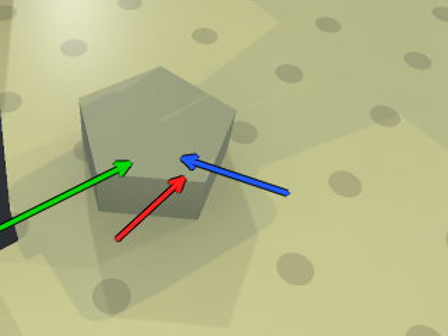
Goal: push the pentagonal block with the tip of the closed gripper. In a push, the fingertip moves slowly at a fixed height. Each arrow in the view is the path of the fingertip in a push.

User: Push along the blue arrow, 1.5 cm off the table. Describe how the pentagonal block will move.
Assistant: It slides, and turns clockwise by about 15° (seen from above).
